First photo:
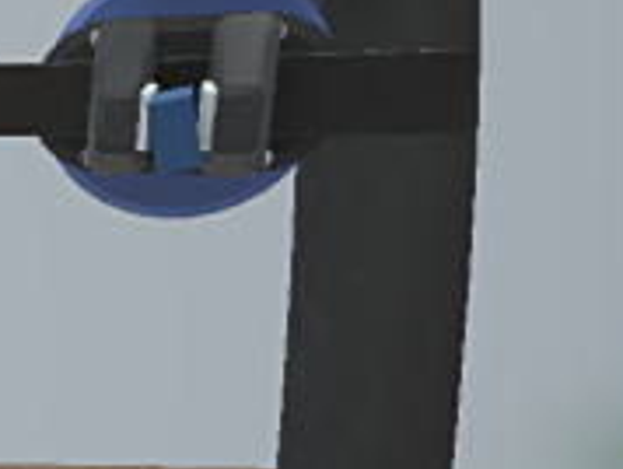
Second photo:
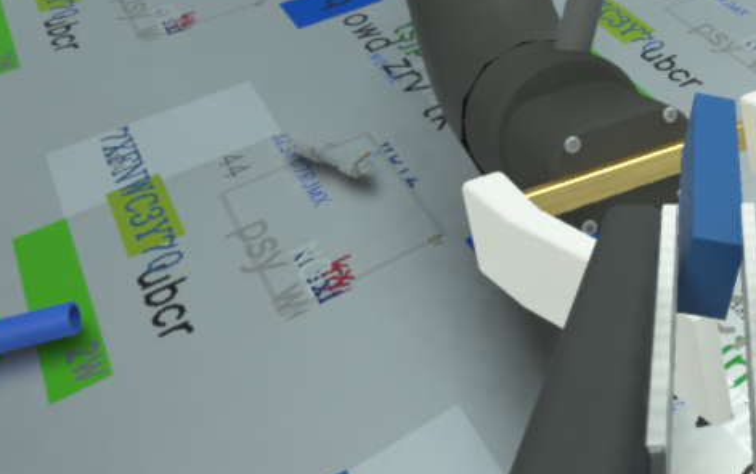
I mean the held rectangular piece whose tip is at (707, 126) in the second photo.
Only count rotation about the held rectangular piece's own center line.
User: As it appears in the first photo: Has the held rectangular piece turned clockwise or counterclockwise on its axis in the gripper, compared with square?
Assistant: Counterclockwise
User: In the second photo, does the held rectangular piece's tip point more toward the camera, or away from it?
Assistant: Away
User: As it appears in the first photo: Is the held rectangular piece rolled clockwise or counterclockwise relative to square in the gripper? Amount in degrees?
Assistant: Counterclockwise, 13 degrees
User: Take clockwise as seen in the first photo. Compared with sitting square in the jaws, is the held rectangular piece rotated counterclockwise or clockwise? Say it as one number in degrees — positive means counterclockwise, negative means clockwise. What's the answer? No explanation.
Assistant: 13
